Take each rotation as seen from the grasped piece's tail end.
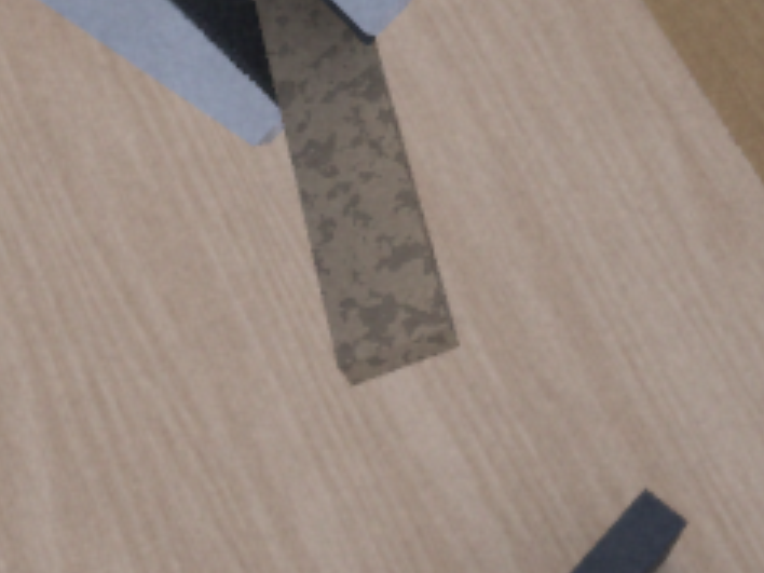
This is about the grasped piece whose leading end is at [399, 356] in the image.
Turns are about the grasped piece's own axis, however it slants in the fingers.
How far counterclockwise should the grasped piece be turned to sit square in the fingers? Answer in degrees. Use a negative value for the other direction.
-27.9
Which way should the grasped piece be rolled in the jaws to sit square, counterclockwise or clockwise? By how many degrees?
27.9° clockwise
